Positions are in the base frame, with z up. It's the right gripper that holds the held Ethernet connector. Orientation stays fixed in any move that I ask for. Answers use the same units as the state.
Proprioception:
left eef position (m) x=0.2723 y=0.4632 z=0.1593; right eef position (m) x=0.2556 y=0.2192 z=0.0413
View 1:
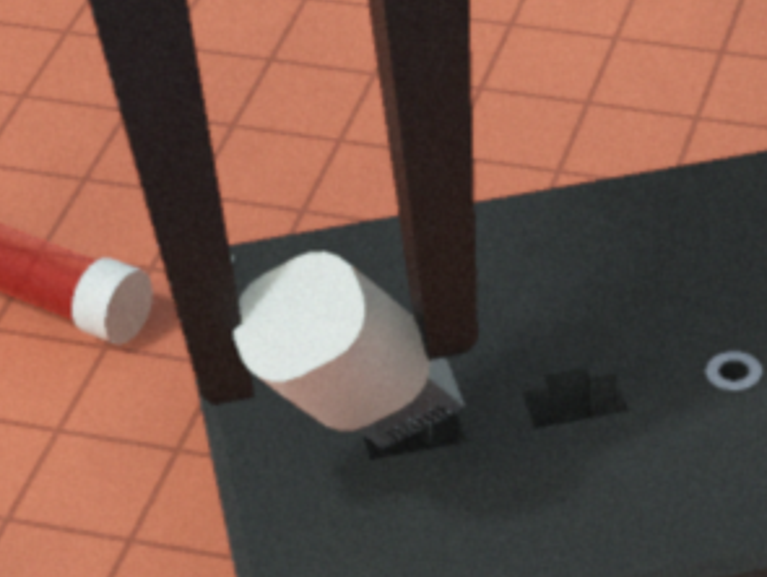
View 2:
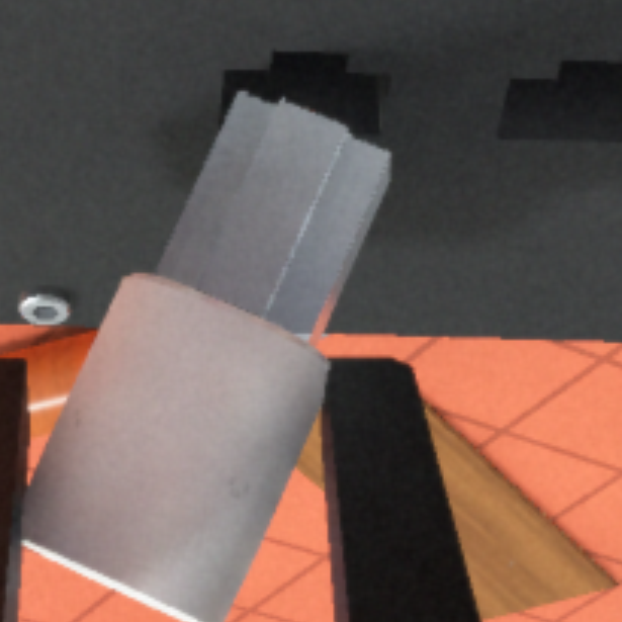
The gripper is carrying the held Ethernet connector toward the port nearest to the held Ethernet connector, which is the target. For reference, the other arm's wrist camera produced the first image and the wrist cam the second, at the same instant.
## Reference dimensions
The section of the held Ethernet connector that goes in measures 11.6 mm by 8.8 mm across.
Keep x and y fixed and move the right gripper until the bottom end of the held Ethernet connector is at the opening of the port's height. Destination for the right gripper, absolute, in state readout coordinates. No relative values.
x=0.2556 y=0.2192 z=0.0378
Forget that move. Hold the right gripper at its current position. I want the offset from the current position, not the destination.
x=0.0000 y=0.0000 z=0.0000
